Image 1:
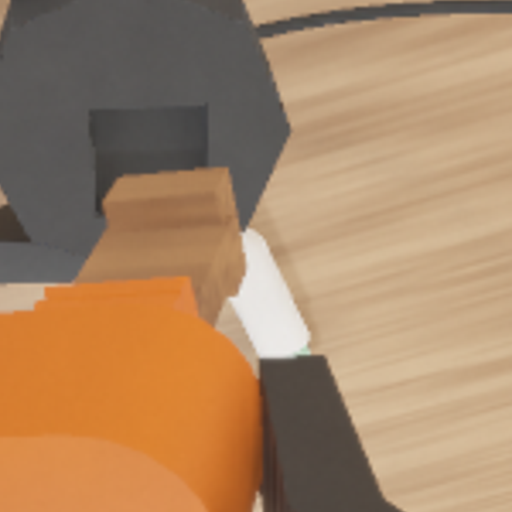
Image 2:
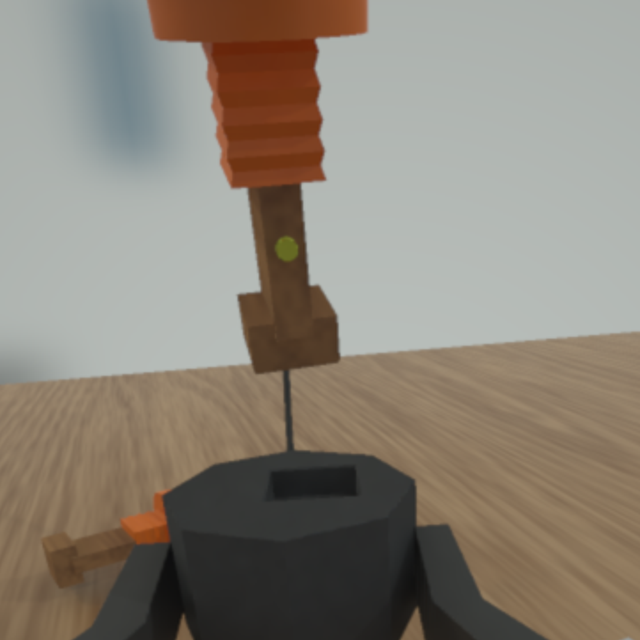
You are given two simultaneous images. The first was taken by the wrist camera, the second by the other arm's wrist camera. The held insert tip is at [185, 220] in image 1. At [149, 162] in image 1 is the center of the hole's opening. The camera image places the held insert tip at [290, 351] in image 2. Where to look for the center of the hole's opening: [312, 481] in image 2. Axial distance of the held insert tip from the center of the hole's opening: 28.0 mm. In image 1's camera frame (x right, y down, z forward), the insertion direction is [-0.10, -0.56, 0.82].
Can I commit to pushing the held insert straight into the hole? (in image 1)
No. Swing the held insert's tail end 16° to the right, pivoting on its leading end. Roll it 11° clockwise, as seen from its tail end. Shift the held insert 5.0 mm to the left and 2.3 mm away from the viewer. Then slide it straight in.

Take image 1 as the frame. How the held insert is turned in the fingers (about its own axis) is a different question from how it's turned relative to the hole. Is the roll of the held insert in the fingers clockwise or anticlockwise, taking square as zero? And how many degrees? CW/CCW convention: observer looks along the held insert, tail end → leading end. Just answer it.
Anticlockwise, 11°

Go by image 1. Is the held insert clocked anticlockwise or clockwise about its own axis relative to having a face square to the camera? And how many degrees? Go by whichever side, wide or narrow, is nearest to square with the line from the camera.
Anticlockwise, 36°
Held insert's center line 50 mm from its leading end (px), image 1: [96, 398]
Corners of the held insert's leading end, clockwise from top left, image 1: [123, 176], [226, 167], [245, 263], [147, 270]
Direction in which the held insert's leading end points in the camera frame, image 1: [0.19, -0.55, 0.81]
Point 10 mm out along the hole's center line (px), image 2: [309, 438]
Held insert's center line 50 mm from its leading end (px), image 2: [258, 62]
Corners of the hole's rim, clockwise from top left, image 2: [270, 469], [355, 464], [359, 495], [263, 501]
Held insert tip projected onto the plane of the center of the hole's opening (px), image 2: [301, 475]
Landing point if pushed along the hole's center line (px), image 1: [176, 148]

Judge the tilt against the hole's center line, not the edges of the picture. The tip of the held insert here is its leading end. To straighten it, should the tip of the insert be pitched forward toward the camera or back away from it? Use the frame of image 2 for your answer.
The tip should be pitched forward toward the camera.

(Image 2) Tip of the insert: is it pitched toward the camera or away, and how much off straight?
Away, 16°
